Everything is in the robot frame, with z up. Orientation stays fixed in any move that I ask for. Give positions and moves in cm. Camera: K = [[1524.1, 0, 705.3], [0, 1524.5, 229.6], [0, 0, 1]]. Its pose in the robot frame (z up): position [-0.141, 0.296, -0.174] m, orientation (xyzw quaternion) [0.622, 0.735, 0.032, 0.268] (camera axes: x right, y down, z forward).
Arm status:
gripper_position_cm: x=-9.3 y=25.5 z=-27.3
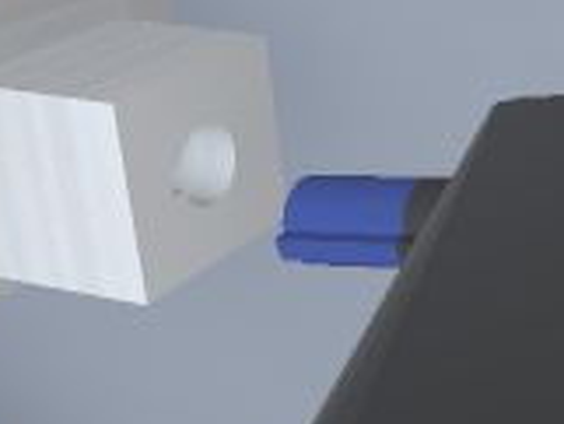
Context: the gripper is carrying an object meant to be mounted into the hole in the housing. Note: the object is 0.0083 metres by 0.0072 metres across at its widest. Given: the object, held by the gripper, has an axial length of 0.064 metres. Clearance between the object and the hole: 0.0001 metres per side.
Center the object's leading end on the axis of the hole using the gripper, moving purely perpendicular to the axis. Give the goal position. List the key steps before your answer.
Now at x=-9.3 y=25.5 z=-27.3
Move by x=0.0 y=0.0 z=-0.8
x: -9.3 + 0.0 = -9.3
y: 25.5 + 0.0 = 25.5
z: -27.3 - 0.8 = -28.1
So: x=-9.3 y=25.5 z=-28.1
